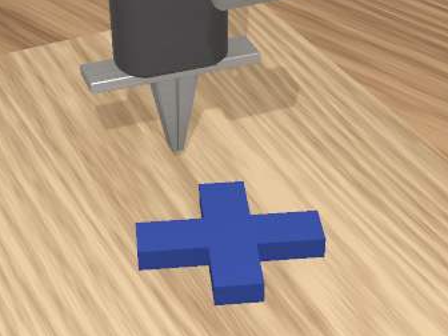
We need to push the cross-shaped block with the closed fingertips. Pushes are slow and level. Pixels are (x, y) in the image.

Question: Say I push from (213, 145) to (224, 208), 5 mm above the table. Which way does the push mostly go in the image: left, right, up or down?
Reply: down

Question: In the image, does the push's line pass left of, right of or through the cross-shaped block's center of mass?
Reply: Through it

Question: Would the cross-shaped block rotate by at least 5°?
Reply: No
